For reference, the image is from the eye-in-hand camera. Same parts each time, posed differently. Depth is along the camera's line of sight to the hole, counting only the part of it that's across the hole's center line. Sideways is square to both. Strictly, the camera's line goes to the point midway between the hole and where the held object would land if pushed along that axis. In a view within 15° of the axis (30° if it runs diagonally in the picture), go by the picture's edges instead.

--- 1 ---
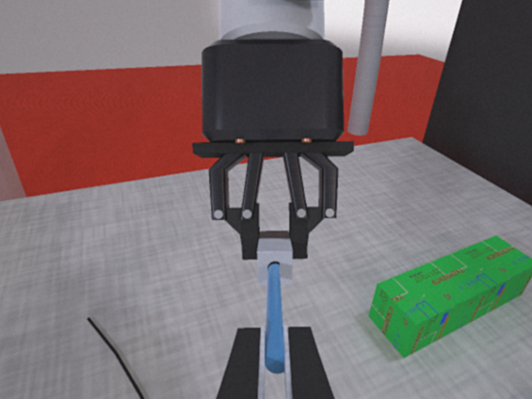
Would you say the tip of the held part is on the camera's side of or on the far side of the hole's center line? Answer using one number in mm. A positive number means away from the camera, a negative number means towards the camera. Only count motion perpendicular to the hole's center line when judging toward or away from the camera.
0.0
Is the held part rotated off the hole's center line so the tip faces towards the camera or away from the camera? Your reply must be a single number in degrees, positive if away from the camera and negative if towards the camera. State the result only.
0
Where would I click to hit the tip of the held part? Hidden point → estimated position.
(275, 270)

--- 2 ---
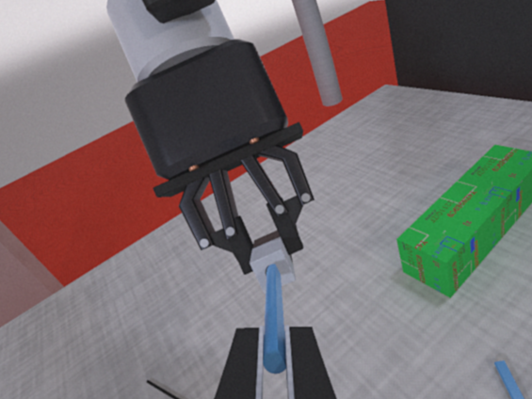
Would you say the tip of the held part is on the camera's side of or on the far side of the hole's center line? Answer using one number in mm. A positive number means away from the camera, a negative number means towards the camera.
-1.5
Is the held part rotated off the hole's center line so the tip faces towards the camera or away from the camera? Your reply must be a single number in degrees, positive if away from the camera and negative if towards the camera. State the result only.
0
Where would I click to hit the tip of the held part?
(274, 271)

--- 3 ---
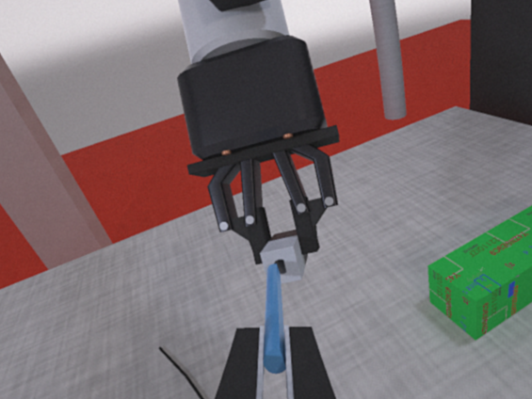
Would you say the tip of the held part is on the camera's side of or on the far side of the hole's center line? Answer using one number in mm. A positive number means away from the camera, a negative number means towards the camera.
1.5
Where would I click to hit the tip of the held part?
(274, 271)

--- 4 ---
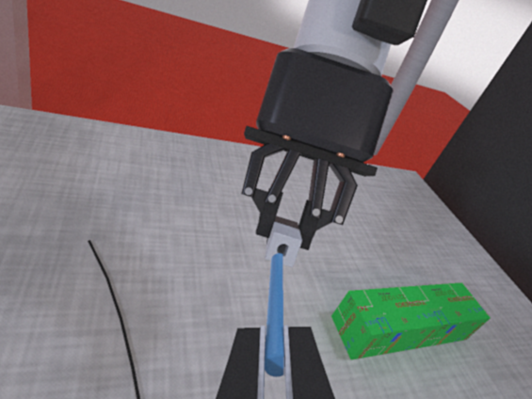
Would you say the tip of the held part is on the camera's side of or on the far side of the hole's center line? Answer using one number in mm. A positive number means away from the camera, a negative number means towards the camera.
-7.0
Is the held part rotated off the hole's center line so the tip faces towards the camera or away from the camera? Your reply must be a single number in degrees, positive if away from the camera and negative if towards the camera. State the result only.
-3
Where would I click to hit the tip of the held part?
(278, 260)

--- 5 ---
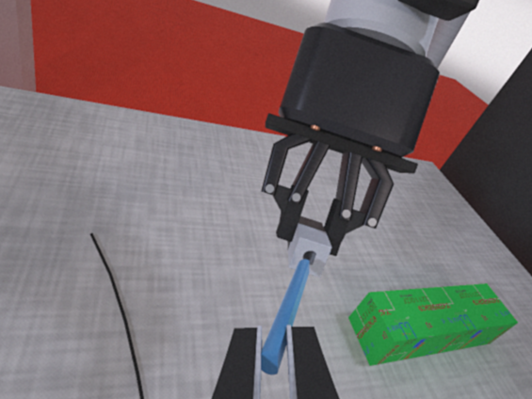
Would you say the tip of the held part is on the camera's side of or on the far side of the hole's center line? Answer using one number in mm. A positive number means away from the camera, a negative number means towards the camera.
-0.7
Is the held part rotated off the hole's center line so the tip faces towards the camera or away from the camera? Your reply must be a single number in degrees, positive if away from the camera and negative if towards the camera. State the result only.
4
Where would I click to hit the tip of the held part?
(305, 266)

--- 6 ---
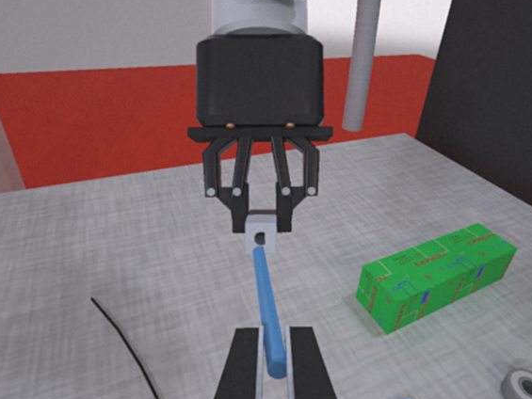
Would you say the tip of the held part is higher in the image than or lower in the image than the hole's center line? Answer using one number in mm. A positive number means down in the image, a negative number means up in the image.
0.1
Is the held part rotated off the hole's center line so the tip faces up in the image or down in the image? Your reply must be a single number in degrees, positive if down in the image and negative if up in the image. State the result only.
-9
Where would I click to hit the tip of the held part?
(259, 252)

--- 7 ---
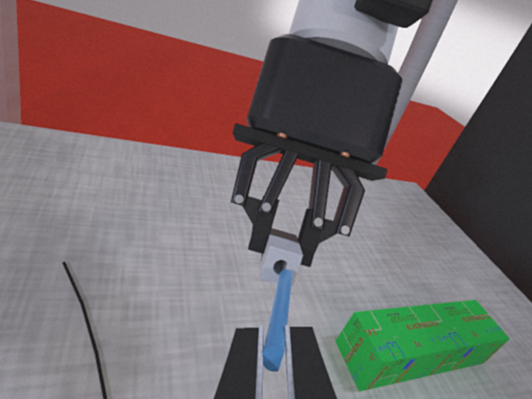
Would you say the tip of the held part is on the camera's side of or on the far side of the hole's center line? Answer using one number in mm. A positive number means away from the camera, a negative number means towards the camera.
3.7
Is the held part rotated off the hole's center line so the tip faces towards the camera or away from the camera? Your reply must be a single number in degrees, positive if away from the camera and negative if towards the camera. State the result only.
3
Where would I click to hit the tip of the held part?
(286, 276)

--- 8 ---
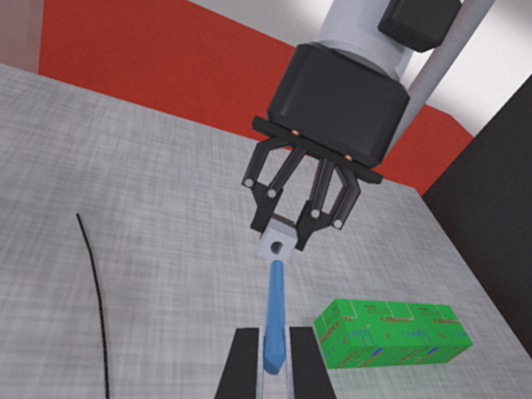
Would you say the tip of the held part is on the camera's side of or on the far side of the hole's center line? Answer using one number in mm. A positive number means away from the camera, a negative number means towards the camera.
0.0
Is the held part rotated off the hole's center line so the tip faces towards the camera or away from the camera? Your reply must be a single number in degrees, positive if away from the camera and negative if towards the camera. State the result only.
0
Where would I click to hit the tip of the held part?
(277, 266)
